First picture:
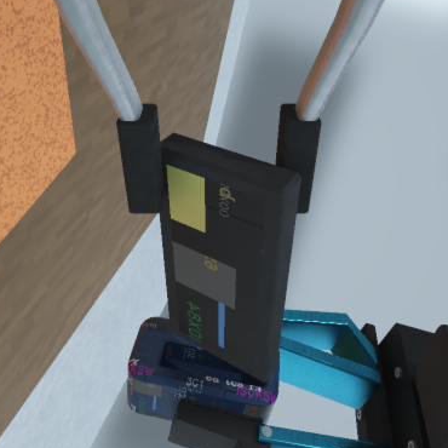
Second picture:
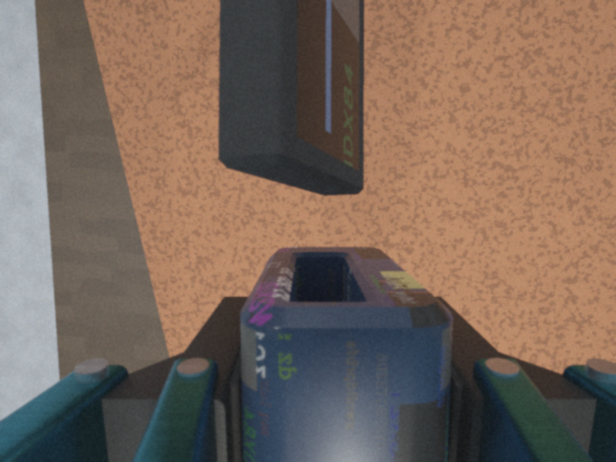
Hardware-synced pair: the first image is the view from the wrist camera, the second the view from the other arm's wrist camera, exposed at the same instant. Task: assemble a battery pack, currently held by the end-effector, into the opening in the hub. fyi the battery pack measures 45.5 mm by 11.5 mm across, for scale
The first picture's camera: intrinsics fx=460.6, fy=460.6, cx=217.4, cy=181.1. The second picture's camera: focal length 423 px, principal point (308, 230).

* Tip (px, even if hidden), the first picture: (222, 346)
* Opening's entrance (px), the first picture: (214, 362)
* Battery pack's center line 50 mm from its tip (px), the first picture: (222, 259)
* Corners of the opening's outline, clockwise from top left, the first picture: (165, 339), (267, 360), (265, 386), (158, 364)
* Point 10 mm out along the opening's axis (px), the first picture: (217, 349)
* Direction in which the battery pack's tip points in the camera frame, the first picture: [0.00, 0.81, 0.58]
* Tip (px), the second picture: (306, 184)
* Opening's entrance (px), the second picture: (323, 270)
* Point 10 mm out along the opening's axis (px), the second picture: (323, 222)
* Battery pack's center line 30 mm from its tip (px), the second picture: (307, 35)
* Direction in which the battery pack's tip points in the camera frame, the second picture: [0.00, 1.00, -0.03]
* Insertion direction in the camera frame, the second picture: [0.00, 0.99, 0.10]
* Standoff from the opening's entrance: 17.7 mm
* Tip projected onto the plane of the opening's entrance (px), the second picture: (306, 271)
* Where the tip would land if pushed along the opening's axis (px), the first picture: (216, 370)
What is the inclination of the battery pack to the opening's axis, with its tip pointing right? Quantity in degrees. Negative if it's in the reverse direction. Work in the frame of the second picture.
0
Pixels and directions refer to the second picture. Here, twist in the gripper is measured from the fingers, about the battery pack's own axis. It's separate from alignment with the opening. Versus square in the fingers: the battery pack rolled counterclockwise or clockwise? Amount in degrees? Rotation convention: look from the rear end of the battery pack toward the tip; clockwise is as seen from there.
Clockwise, 32°
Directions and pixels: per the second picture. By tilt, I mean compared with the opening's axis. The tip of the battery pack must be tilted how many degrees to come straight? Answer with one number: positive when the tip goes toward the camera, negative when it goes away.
-8°
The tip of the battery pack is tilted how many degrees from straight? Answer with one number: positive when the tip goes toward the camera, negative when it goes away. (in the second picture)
+8°
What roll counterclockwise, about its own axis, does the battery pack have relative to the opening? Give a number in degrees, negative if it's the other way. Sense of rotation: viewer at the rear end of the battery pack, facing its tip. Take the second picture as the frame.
-23
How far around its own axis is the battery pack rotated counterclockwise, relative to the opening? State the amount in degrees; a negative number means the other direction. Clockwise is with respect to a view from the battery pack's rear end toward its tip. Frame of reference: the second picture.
-23
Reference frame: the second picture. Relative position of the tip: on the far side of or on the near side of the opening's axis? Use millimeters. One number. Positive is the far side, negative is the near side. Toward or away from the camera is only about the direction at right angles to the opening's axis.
-1.6
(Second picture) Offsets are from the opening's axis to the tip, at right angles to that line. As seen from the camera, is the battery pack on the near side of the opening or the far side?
near
